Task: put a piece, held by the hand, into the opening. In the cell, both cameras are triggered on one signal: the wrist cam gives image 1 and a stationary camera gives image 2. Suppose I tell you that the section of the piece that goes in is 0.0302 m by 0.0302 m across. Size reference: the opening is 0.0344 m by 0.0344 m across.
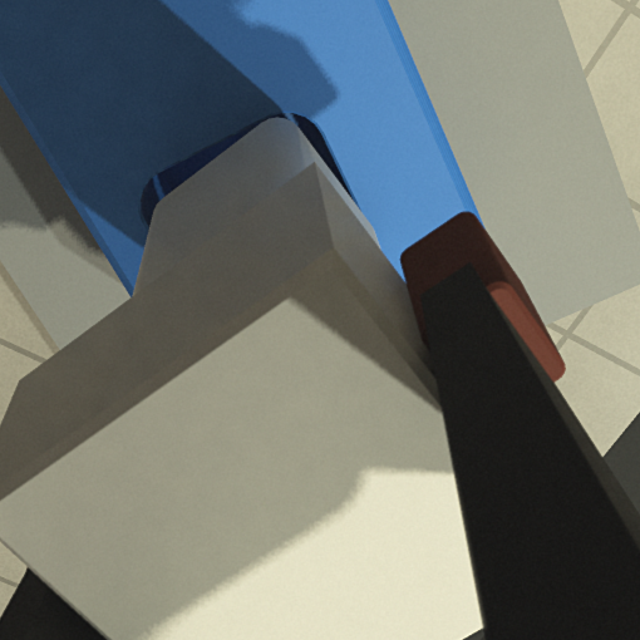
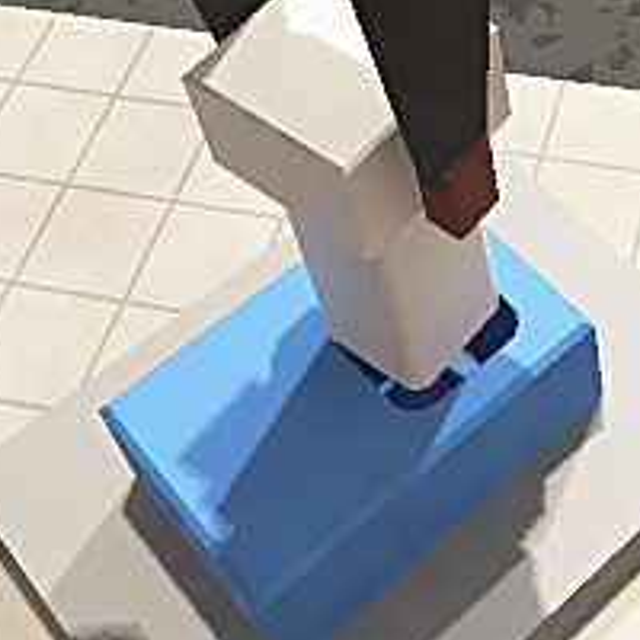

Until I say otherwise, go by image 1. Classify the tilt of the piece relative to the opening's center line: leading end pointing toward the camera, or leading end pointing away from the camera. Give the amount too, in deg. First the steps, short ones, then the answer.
If it were straight, the piece would be seen about 20° from end-on
It's seen about 19° from end-on
Its tail end leans 20 - 19 = 1° toward the camera, so its leading end points away from the camera
Answer: 1° away
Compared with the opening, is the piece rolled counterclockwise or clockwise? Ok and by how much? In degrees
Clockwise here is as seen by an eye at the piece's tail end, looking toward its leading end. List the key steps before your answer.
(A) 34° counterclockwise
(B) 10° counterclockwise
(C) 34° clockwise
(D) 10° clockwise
Across its leading end, its midline runs from x=197, y=279 to x=336, y=177
Matched to the opening, that would run from x=188, y=266 to x=344, y=191
So it's rolled about 10° counterclockwise
Answer: B
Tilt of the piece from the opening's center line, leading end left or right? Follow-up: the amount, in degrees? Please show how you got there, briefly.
Leading end at x=265, y=229
50 mm back along its center line: x=272, y=355
If it were straight, that would be at x=266, y=358
The difference has a component of 5.8 px right
At about 7.66 px/mm, that's 5.8 / 7.66 = 0.8 mm
Its tail end leans asin(0.8 / 50) = 1° that way, so its leading end points left
Answer: 1° left
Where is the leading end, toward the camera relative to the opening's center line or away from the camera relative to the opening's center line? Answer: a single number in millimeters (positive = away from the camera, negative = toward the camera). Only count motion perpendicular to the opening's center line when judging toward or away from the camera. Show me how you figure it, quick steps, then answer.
Image 1: leading end at x=265, y=229, opening at x=259, y=231
Image 2: leading end at x=413, y=313, opening at x=423, y=323
Let g be the gap along the axis, d the offset away from image 1's camera, and s the offset to the right in image 1
s ≈ 1.0 mm
In image 1 it looks -0.4 mm out along the axis: 0.34 g + 0.94 d - 0.01 s = -0.4
In image 2 it looks 2.8 mm out along the axis: 0.54 g - 0.01 d + 0.84 s = 2.8
Solving: g = 3.6 mm, d = -1.7 mm
Answer: -1.7
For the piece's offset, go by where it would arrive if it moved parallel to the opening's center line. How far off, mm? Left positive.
-1.0 mm
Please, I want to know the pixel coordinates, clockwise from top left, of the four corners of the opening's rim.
x=126, y=190, x=304, y=100, x=387, y=271, x=219, y=348
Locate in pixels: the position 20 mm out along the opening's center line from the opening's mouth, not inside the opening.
x=259, y=274
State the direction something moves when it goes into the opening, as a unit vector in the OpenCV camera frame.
[-0.01, -0.46, 0.89]
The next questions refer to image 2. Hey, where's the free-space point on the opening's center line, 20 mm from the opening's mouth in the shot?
x=411, y=275
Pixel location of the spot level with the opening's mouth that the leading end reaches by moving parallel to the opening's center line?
x=415, y=322
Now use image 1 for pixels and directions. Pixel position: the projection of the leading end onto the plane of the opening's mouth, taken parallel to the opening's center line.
x=265, y=222
